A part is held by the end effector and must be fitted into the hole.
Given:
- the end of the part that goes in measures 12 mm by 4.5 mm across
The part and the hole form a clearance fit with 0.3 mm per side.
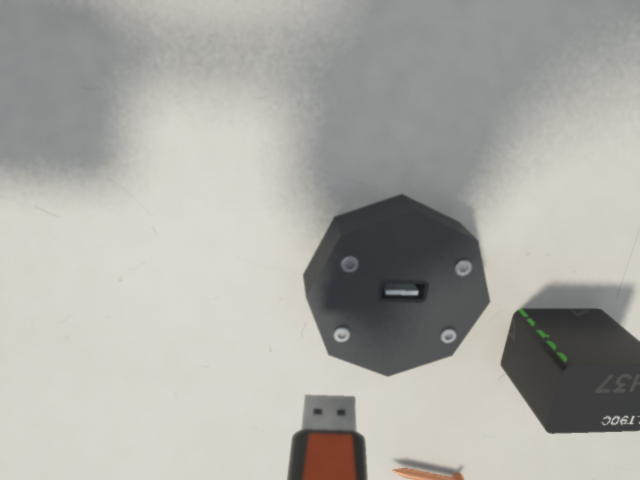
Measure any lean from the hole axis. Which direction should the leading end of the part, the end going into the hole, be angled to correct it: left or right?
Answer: left

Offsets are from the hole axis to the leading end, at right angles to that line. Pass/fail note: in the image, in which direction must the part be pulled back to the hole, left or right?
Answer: Right

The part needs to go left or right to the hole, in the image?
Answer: Right

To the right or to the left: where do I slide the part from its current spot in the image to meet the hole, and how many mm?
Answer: To the right, 27.3 mm

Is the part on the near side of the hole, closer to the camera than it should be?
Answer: No

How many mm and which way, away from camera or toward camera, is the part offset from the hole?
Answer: 4.4 mm away from the camera.

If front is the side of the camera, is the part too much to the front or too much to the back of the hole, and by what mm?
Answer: Too much to the back, 4.4 mm.

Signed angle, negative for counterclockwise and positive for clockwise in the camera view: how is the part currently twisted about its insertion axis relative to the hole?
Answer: -4°

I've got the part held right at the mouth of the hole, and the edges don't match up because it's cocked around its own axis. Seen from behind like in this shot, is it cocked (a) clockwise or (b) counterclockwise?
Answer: b

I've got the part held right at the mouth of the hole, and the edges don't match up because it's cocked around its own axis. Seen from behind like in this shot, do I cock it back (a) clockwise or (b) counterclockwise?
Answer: a
